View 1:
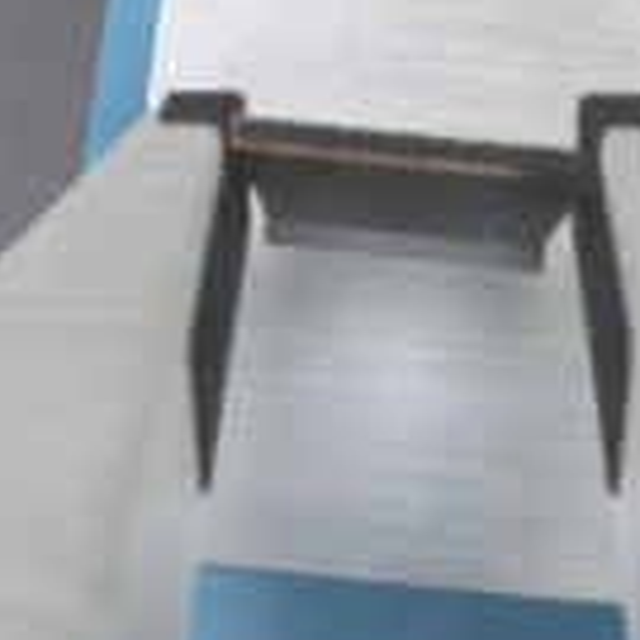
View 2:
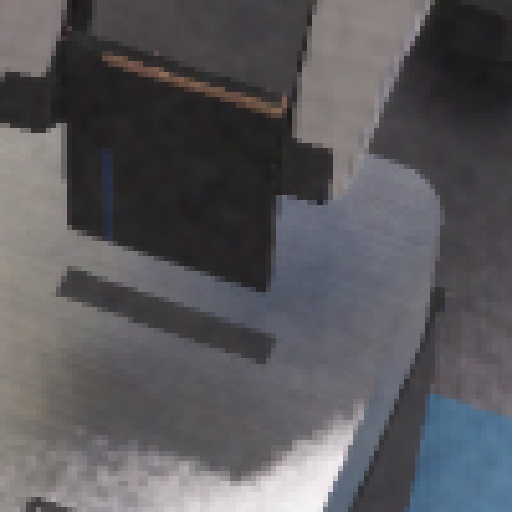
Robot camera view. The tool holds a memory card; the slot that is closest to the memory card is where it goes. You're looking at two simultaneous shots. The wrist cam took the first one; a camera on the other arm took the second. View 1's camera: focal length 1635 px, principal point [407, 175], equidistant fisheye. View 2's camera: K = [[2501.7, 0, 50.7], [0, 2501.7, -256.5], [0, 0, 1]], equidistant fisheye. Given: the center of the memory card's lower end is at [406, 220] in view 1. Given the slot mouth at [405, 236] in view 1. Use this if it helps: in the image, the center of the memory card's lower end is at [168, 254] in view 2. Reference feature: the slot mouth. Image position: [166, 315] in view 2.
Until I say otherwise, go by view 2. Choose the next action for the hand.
It's lined up and straight, so push it straight in.
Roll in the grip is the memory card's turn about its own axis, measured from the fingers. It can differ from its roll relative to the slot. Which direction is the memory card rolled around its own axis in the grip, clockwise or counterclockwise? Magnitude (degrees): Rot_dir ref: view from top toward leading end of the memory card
6° clockwise
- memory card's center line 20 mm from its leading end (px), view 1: [410, 178]
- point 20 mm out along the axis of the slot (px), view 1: [408, 201]
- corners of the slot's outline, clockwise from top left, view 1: [267, 199], [547, 228], [542, 274], [262, 244]
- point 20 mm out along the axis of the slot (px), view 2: [169, 210]
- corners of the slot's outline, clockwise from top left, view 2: [69, 266], [278, 337], [265, 365], [54, 293]
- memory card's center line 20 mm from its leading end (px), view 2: [171, 142]
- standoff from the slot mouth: 12 mm
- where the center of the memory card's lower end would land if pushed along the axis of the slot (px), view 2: [166, 314]
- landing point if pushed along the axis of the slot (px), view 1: [404, 239]
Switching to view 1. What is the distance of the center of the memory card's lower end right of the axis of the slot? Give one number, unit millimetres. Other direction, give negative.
0
